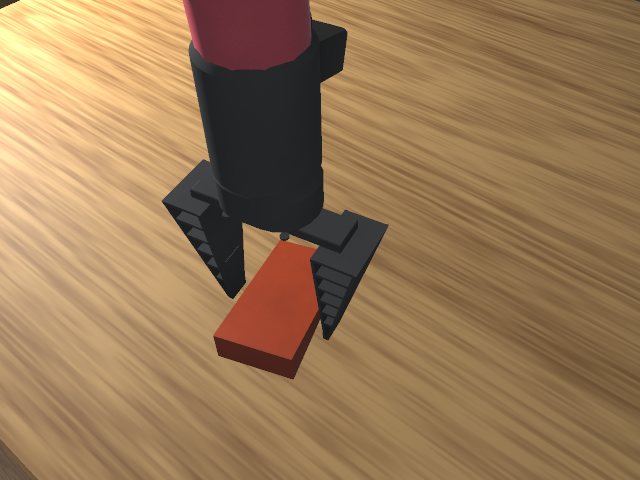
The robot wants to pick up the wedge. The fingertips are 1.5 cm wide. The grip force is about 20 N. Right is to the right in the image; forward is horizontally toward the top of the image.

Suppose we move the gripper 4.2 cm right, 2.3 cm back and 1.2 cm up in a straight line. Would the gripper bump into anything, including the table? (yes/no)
yes
